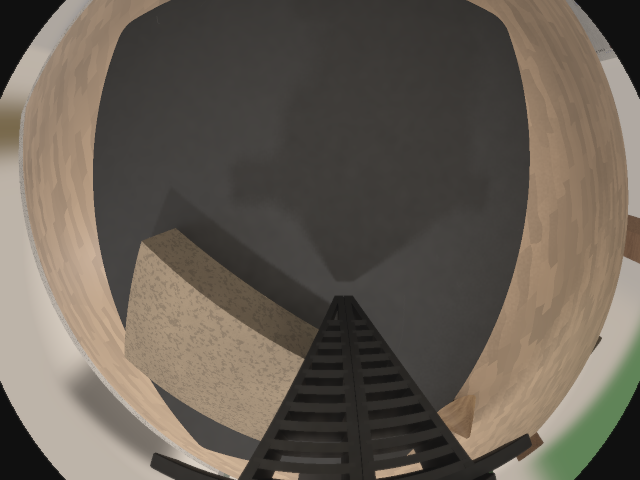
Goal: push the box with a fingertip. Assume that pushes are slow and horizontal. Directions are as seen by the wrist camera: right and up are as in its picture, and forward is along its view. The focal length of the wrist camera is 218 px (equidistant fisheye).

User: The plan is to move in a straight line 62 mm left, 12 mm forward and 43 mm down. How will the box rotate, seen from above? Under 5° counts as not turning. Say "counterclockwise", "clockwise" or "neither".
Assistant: neither
